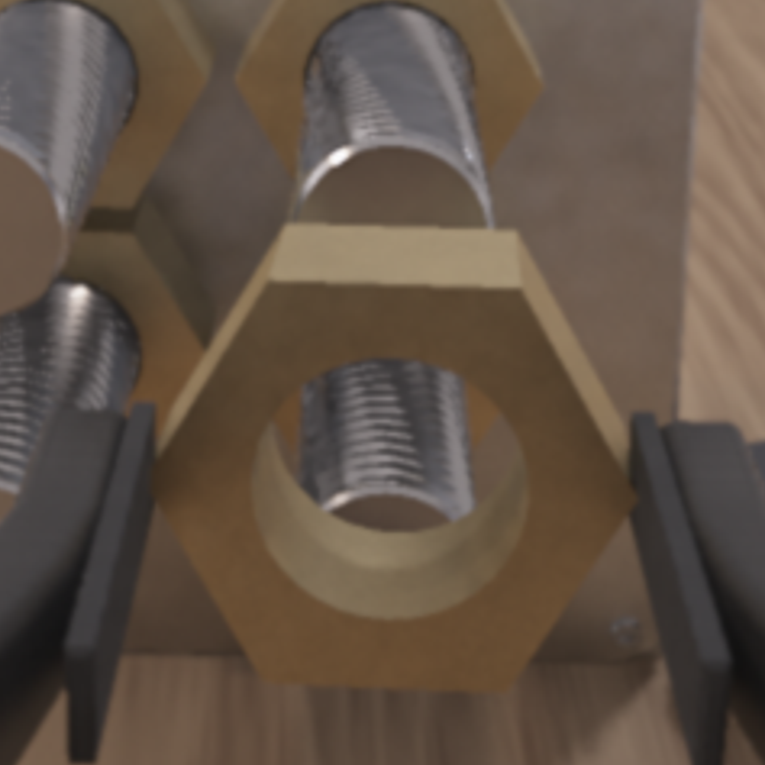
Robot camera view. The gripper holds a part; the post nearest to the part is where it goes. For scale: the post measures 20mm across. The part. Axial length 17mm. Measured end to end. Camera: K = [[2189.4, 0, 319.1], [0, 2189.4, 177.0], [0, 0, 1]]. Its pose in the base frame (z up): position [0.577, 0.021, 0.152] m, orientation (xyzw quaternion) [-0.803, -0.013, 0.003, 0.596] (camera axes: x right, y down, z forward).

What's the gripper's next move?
Swing the part's rear end 2.1° to the right and 3.8° away from the viewer, pivoting on its leading end. Move the part 6 mm toward the viewer. Then push it straight on.
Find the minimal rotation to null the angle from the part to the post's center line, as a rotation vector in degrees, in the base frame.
[4, 0, 2]
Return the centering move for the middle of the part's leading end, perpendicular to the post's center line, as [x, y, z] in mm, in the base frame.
[-0.3, 0.0, 5.7]
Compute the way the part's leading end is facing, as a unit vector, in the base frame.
[0.04, 1.00, -0.06]
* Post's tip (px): [392, 237]
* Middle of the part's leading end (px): [396, 415]
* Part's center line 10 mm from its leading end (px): [392, 457]
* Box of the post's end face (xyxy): [297, 145, 487, 326]
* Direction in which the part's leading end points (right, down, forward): [0.06, -0.22, 0.97]
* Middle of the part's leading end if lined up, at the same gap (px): [394, 350]
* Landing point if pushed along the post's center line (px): [393, 294]
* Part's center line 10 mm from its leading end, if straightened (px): [397, 465]
